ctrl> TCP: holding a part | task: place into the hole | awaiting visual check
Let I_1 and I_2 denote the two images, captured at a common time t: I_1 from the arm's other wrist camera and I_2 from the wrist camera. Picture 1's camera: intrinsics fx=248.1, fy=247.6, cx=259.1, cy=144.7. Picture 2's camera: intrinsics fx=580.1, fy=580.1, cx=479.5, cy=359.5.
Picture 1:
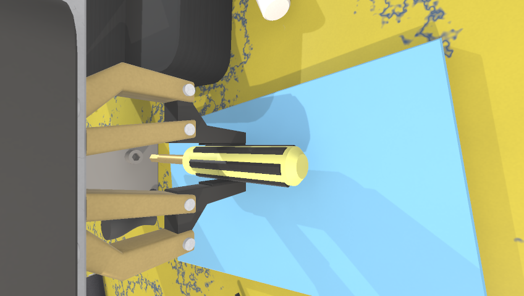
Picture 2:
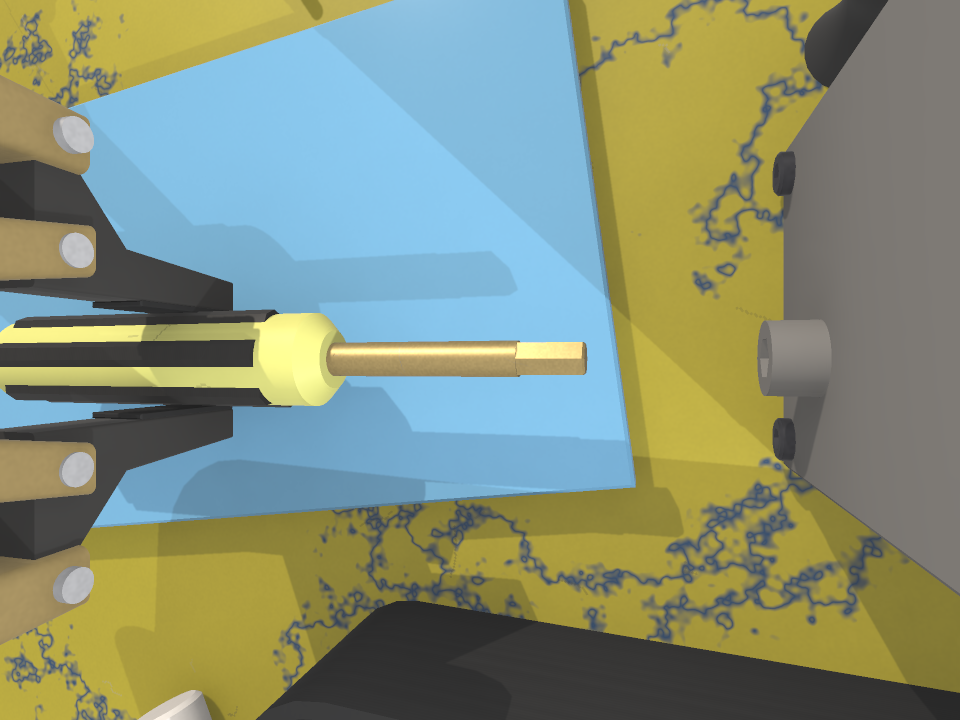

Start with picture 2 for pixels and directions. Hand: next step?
It's lined up and straight, so guide it straight in.
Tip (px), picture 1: (153, 158)
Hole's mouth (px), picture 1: (136, 156)
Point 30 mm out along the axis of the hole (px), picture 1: (158, 158)
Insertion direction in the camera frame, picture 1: [-0.78, 0.00, 0.62]
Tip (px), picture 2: (585, 358)
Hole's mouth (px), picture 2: (764, 358)
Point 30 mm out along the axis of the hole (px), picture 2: (544, 358)
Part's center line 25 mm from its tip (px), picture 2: (426, 359)
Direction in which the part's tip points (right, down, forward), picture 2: [0.96, 0.00, -0.27]
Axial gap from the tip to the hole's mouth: 23.9 mm
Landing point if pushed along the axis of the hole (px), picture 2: (764, 358)
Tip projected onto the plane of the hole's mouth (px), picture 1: (136, 156)
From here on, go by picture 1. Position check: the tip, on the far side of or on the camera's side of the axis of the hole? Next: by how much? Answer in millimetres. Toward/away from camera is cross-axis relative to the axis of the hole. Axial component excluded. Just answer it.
0.0 mm
